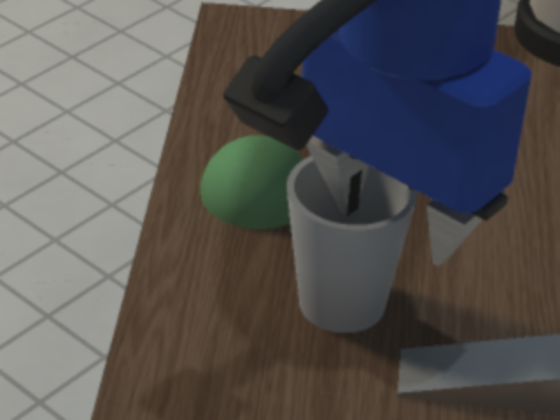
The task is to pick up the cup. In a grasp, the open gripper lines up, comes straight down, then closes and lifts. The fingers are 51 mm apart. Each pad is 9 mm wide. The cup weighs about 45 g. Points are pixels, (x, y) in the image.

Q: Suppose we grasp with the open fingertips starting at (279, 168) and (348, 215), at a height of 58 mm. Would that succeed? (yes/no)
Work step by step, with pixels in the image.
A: Way in: clear.
The fingers overlap it by 19 mm from their tips.
Width at the pads: 5 mm
Once gripped, the pads press on it head-on.
Weight: about 45 g
Center of mass: (346, 250), 29 mm horizontally from the middle of where it's gripped
The pads can hold that.
Answer: yes
